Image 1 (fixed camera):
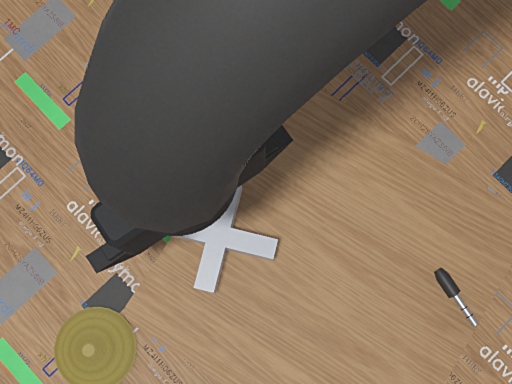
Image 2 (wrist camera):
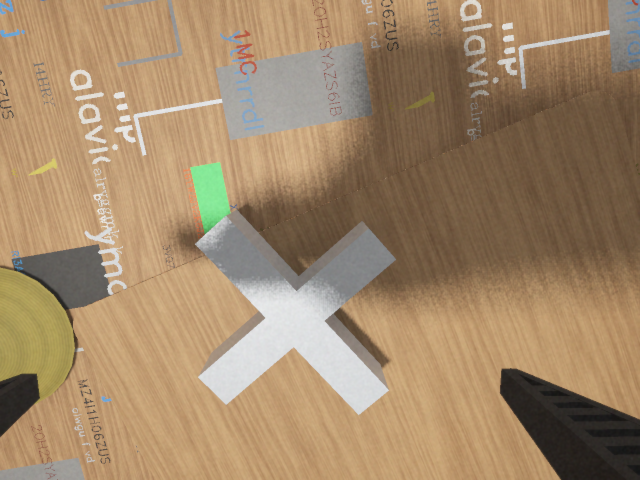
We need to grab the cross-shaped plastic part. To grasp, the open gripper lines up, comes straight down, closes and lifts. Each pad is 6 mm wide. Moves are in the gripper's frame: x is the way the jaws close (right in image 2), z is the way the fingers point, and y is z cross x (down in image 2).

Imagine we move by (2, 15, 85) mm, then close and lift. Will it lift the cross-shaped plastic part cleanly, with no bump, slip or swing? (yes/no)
yes

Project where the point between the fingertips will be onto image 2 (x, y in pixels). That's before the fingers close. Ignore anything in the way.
(295, 316)

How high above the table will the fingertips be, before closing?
15 mm
